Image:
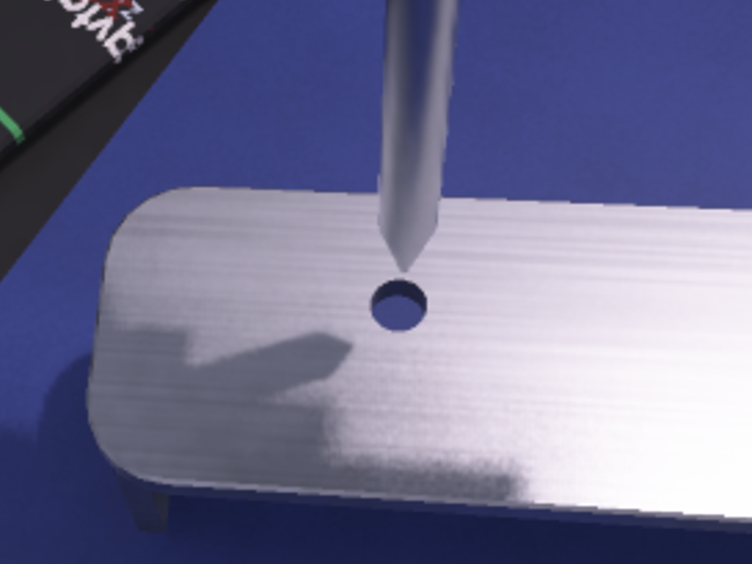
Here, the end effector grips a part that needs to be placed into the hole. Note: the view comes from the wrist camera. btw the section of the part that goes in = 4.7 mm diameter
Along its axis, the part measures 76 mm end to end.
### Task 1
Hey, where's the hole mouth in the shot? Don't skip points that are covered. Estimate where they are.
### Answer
(398, 305)
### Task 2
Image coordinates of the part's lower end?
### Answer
(404, 269)
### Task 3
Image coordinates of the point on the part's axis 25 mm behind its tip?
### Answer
(418, 67)
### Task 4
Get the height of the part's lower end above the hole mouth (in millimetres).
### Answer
11 mm
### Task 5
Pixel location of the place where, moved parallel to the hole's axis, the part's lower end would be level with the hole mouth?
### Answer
(397, 327)
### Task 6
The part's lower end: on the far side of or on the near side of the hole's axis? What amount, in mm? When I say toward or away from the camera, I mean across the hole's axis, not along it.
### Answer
Near side, 2 mm
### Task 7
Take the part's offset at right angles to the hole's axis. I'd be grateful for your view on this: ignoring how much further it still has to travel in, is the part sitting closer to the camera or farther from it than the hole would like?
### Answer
closer
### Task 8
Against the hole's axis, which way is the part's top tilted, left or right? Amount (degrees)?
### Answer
Left, 1°
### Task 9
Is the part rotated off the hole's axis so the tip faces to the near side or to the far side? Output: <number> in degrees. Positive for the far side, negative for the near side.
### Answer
-3
